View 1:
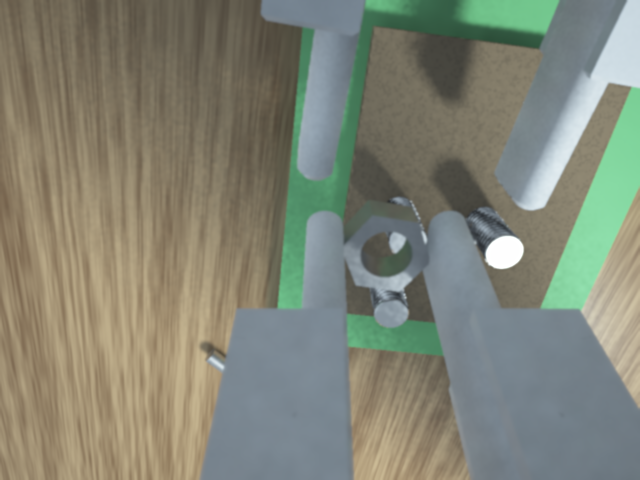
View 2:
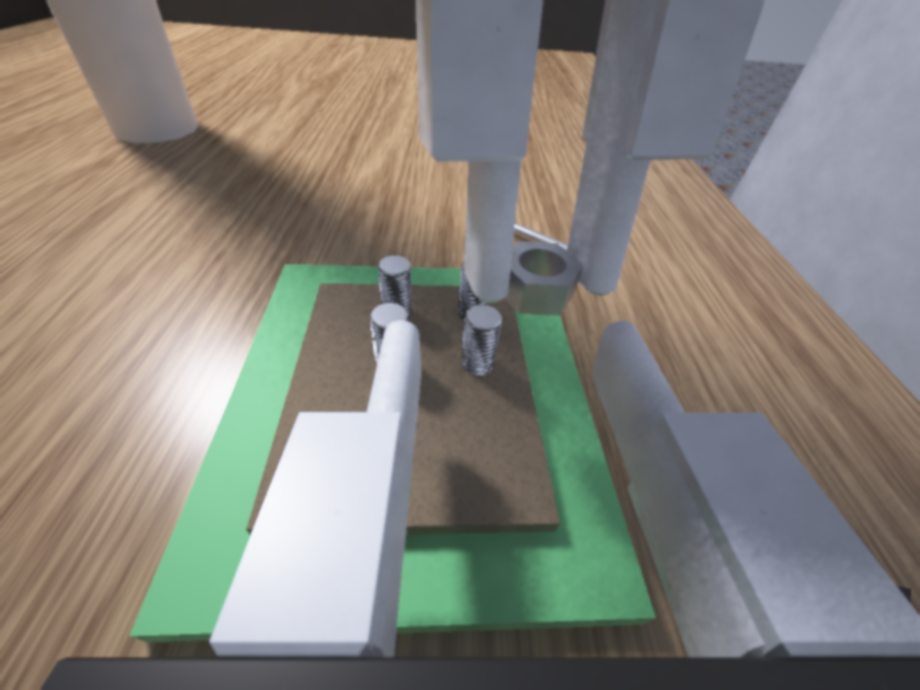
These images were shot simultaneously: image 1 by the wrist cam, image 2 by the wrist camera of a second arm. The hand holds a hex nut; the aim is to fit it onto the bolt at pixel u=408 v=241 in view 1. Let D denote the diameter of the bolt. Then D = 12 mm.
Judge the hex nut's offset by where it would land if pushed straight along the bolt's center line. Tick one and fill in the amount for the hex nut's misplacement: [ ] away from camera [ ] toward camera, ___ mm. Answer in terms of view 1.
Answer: Toward camera, 13.1 mm
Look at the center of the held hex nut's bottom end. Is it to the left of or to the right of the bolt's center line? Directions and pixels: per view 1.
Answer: left
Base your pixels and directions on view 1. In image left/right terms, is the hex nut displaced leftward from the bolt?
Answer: Yes
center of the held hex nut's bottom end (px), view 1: (381, 236)
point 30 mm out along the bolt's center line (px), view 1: (428, 297)
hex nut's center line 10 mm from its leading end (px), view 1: (386, 254)
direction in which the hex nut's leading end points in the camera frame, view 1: [0.00, -0.45, 0.89]
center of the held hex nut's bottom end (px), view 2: (534, 292)
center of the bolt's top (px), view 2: (483, 316)
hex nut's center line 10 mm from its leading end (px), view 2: (542, 262)
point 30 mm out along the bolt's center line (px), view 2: (495, 233)
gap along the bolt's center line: 16.9 mm
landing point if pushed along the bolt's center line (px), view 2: (524, 335)
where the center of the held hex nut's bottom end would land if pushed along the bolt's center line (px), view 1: (375, 211)
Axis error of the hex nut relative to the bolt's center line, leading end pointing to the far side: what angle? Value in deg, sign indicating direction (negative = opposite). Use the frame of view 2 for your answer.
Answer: 0
